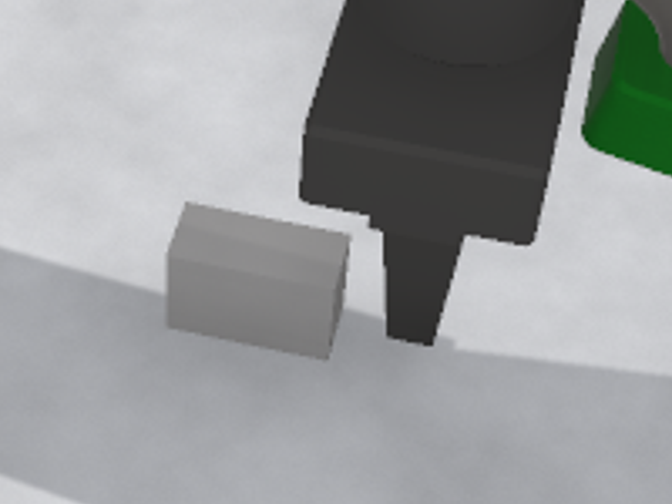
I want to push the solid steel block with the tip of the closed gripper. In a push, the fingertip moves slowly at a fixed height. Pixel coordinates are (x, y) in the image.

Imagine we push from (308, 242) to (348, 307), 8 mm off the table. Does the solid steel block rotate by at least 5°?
Yes
